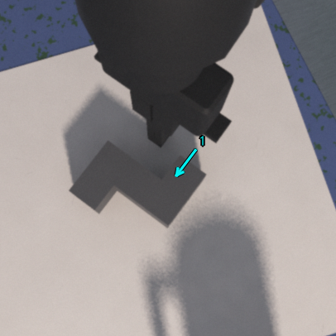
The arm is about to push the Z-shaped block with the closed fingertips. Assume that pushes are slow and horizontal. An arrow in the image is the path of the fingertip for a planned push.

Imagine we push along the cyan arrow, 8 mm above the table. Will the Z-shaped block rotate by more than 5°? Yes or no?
Yes
